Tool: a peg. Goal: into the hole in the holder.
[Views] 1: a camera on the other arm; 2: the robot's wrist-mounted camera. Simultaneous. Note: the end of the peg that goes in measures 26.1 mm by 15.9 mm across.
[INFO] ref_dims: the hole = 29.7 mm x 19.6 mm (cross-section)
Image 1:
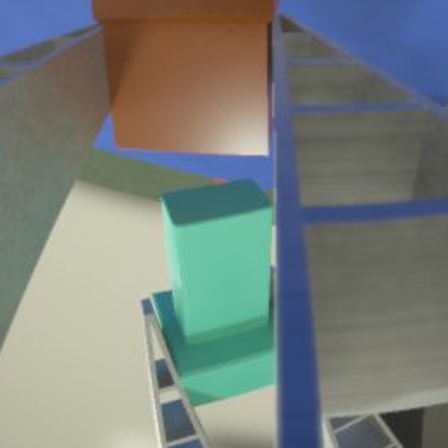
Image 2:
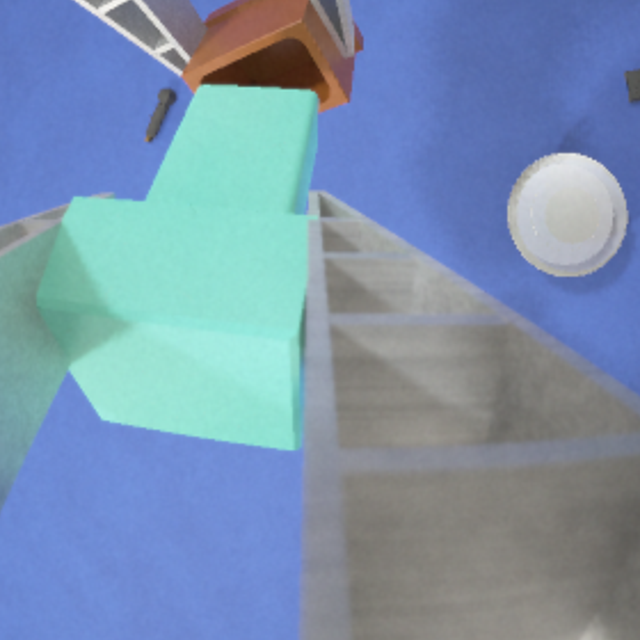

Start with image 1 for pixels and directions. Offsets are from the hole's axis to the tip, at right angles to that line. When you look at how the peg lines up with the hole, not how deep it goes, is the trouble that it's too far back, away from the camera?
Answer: No

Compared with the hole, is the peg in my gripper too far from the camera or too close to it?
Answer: It's too close to the camera.

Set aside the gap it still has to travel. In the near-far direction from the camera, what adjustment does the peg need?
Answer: Move it farther from the camera.

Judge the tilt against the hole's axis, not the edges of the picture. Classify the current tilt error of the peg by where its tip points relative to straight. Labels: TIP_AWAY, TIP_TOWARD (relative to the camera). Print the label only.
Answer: TIP_TOWARD

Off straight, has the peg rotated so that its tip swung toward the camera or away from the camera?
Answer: Toward the camera

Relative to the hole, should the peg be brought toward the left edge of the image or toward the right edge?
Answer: It should be brought toward the left edge.
